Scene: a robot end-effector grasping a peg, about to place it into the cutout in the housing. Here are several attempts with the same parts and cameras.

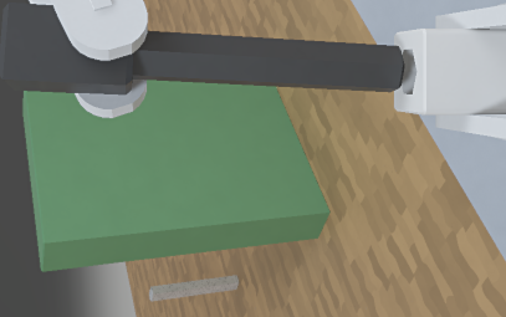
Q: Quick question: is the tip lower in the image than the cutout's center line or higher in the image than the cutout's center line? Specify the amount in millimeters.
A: 0.4 mm higher
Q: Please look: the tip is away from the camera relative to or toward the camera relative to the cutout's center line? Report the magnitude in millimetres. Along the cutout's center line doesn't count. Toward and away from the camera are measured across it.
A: 2.8 mm away
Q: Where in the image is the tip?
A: (397, 69)

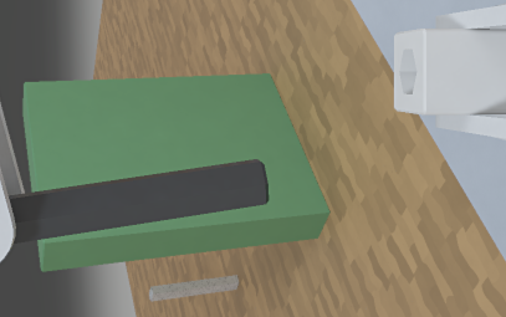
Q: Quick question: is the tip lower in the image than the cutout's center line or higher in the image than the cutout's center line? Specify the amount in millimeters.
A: 19.7 mm lower
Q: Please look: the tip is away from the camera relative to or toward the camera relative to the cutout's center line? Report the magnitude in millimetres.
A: 9.6 mm away
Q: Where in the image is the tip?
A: (265, 180)

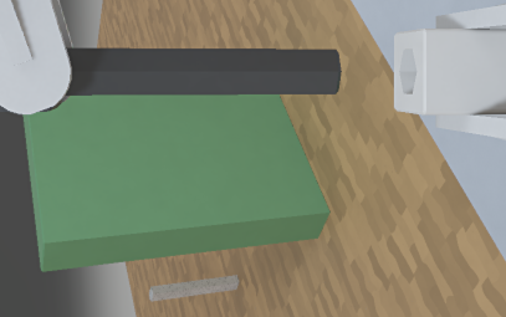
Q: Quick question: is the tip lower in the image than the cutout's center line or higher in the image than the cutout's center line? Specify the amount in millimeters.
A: 0.0 mm
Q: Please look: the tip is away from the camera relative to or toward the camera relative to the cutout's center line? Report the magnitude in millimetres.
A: 0.0 mm
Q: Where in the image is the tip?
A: (336, 71)

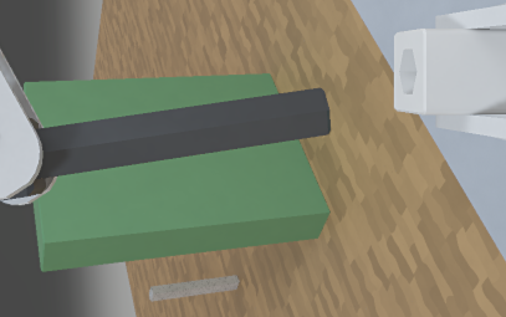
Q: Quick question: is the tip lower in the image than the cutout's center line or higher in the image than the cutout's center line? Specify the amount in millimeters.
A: 6.9 mm lower
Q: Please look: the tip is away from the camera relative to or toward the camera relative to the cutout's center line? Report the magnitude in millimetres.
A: 6.7 mm toward
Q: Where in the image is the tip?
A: (325, 111)
